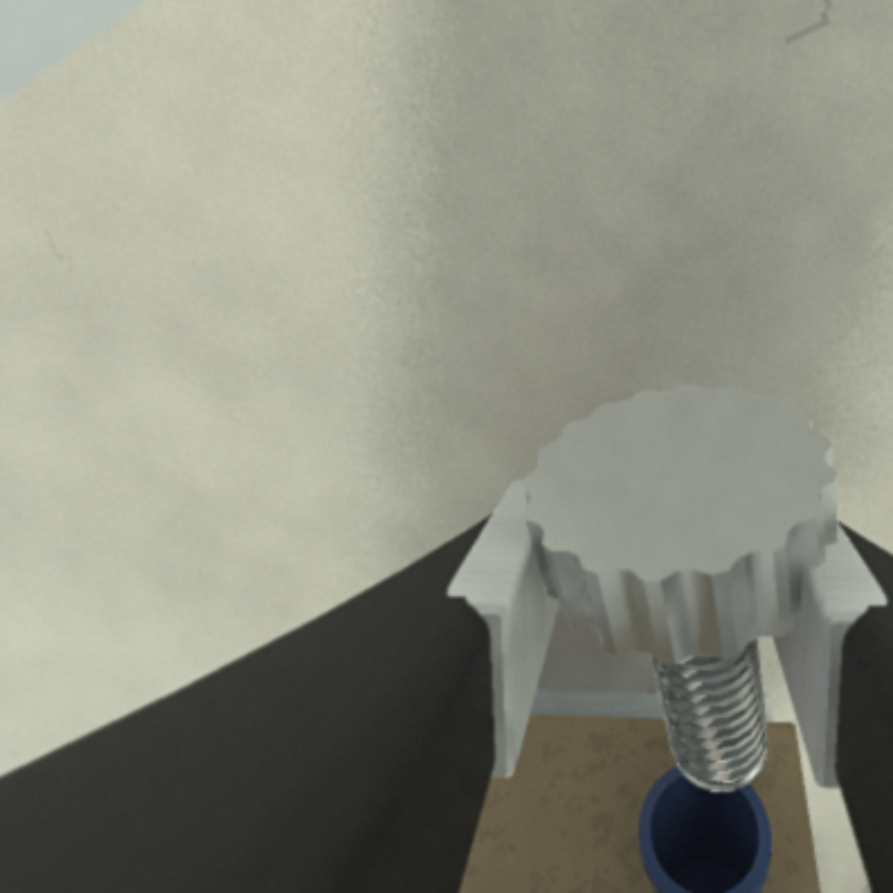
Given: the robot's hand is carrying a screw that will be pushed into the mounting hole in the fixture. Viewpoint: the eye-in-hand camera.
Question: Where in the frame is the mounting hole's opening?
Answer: [704, 829]

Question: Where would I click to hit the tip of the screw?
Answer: [719, 743]

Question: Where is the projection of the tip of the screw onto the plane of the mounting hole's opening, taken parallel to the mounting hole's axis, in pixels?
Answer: [719, 778]

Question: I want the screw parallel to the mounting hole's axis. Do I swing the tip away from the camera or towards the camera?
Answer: away

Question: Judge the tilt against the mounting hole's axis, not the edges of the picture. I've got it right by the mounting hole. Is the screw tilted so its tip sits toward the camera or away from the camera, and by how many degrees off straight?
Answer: Tip toward the camera, 3°

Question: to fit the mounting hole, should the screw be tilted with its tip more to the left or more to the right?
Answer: left

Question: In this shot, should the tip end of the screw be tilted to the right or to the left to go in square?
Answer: It should be tilted to the left.

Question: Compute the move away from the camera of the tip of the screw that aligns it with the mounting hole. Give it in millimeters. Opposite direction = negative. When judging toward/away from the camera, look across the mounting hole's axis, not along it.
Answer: -6

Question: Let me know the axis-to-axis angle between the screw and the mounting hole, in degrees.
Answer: 6
